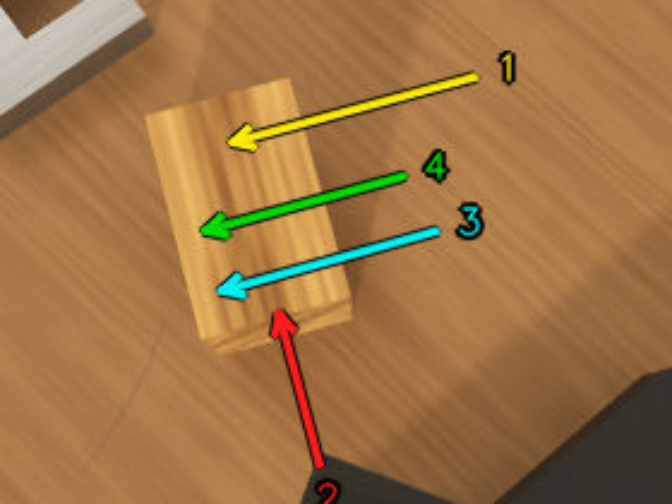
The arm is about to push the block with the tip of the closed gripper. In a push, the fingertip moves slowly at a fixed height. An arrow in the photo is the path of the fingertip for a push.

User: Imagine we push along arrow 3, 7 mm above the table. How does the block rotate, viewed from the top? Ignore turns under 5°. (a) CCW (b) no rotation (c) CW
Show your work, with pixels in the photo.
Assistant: The push goes from (436, 231) to (222, 290).
In the photo, it goes mostly left.
The center of mass is at (254, 223). Projected to the push's height, it's at (258, 233).
The push's line passes below the center of mass.
Pushing left, below the center of mass, turns it clockwise.
Answer: c
